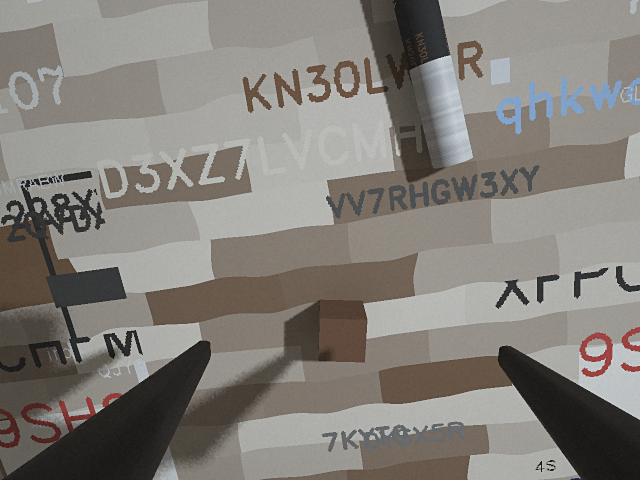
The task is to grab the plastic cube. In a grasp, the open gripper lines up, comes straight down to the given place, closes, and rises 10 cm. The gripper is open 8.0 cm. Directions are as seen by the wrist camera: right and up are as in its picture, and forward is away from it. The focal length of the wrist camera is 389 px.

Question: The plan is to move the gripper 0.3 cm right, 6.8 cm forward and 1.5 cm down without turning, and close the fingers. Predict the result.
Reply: It's held firmly, and lifts cleanly.

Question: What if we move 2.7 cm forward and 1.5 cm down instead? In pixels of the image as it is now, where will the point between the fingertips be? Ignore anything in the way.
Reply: (347, 373)

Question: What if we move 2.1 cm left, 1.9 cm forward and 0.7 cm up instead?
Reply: (285, 314)

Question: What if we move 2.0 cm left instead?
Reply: (281, 351)

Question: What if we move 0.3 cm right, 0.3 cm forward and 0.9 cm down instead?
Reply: (363, 379)
